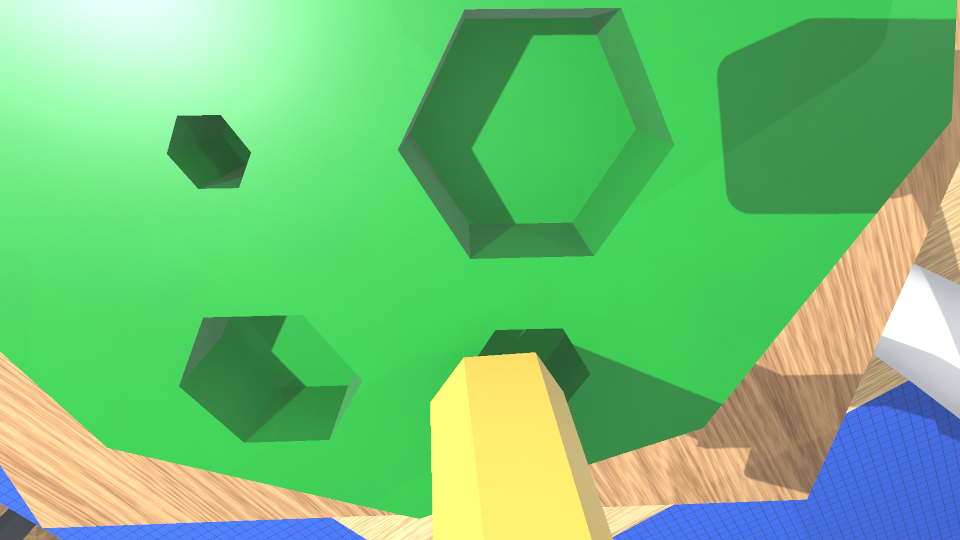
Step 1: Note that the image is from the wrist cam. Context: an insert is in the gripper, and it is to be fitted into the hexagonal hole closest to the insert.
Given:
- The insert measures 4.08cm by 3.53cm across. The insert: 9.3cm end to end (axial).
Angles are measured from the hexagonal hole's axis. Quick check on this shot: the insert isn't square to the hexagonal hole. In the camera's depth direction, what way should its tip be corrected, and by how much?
Away from the camera, 8.7°

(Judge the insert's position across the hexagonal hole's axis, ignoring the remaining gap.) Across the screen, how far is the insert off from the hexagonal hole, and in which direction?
10 mm to the left

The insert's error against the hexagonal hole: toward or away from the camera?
Toward

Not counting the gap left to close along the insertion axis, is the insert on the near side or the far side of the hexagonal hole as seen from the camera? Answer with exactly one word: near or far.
near

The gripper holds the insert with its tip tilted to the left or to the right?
The tip is tilted to the left.

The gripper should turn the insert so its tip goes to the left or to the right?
So the tip goes to the right.

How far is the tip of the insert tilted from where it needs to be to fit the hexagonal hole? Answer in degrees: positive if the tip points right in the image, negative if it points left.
-3.2°
